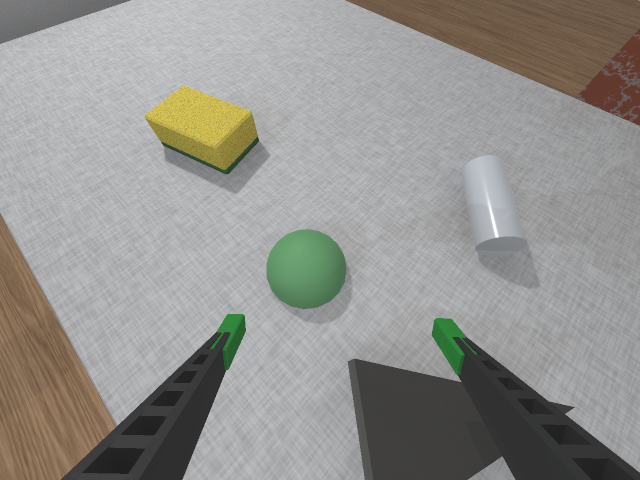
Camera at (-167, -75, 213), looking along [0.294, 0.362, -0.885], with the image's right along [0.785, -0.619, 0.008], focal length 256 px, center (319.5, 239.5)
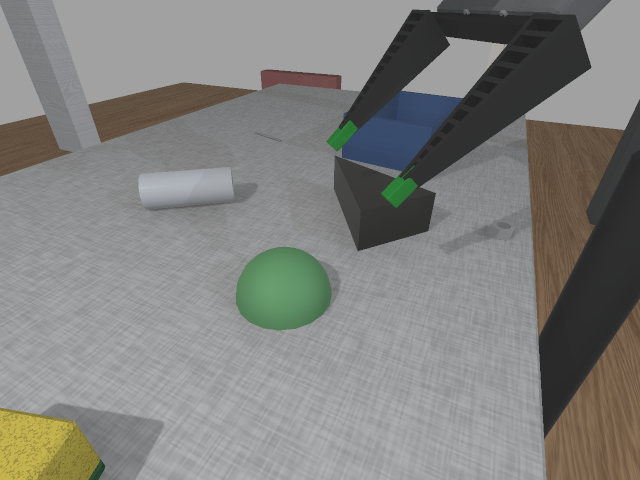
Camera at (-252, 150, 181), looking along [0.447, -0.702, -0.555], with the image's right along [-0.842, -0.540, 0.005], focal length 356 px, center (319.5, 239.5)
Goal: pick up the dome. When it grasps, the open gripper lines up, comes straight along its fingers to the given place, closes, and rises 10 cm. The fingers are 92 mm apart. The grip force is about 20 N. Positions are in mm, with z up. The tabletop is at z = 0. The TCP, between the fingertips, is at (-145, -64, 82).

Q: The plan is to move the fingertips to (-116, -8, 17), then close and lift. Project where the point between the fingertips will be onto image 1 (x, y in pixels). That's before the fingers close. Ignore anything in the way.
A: (316, 261)

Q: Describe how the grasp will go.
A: It's held firmly, and lifts cleanly.

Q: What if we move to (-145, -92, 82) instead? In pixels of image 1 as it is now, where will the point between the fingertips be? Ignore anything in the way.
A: (378, 375)

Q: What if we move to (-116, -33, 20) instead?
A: (336, 282)
